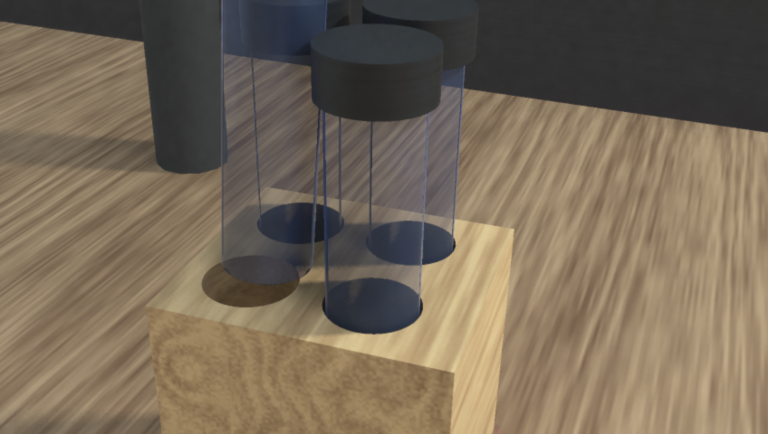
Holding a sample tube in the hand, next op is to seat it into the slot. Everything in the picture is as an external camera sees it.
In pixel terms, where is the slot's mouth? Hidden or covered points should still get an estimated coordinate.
(250, 280)
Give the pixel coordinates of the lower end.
(267, 264)
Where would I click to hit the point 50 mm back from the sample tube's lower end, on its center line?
(272, 91)
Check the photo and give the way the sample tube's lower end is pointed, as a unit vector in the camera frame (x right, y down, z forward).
[-0.08, 0.89, 0.45]
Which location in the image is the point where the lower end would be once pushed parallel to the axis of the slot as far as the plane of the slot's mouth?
(267, 275)
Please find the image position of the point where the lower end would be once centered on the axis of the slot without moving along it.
(250, 268)
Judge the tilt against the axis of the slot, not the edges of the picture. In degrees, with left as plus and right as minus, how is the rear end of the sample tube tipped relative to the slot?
-4°
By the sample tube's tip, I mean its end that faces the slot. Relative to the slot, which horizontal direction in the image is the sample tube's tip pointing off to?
Left
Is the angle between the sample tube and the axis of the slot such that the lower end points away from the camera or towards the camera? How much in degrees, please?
towards, 1 degree
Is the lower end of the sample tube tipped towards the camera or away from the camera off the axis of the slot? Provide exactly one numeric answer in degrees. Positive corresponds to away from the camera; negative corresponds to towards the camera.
-1
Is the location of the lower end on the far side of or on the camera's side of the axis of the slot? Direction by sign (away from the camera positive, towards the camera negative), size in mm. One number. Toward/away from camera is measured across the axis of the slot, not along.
2
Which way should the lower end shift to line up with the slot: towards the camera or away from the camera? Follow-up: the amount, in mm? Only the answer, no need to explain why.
towards, 2 mm
